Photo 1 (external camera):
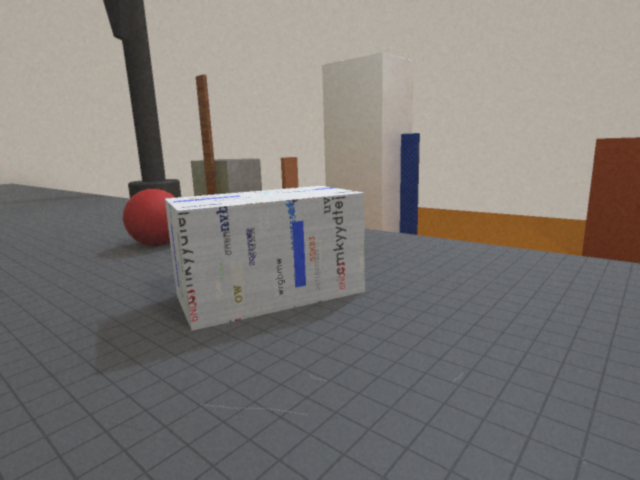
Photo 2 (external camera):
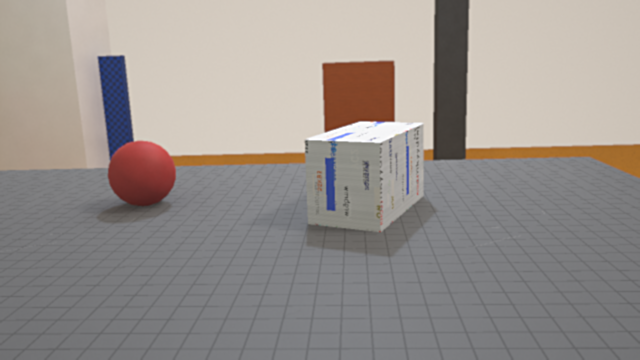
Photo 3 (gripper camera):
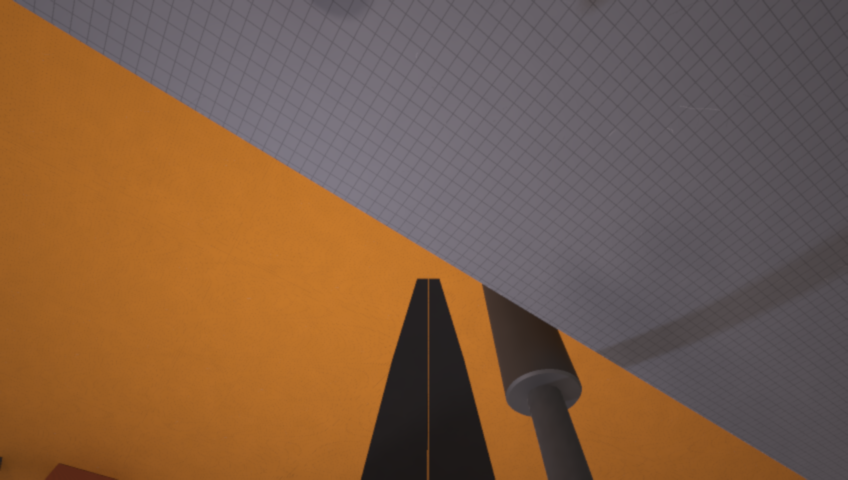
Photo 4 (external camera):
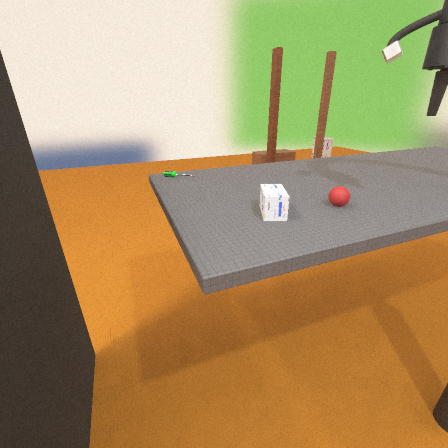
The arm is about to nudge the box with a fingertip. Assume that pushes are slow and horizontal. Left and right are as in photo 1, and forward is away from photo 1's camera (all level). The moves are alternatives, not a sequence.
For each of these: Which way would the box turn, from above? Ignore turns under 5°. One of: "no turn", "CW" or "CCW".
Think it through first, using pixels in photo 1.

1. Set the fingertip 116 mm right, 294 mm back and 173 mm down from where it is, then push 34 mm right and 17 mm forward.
Center of mass: [267, 246]
Path: [115, 311] to [213, 293]
Looking along the push, its line passes 17 mm right of the center of mass.
Pushing on the right turns it counterclockwise.
Answer: CCW

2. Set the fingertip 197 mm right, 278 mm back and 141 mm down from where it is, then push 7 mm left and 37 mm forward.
Center of mass: [267, 246]
Path: [320, 218] to [306, 205]
Looking along the push, its line passes 21 mm right of the center of mass.
Pushing on the right turns it counterclockwise.
Answer: CCW
